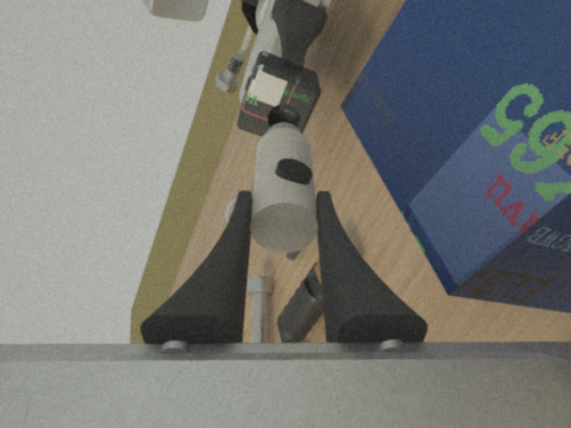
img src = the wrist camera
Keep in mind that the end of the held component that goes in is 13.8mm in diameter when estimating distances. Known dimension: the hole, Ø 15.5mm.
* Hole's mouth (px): (283, 119)
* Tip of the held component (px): (283, 134)
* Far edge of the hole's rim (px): (283, 134)
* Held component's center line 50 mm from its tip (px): (284, 220)
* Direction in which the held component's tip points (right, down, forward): [-0.01, -0.63, 0.78]
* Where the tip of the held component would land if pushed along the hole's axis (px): (283, 97)

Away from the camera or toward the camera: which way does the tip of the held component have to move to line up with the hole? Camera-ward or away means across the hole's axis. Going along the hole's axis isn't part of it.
Away

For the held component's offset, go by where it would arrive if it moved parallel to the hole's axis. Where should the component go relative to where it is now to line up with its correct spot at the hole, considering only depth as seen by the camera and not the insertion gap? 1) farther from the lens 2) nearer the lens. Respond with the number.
1

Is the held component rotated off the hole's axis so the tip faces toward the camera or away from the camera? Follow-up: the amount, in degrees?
Toward, 2.3°
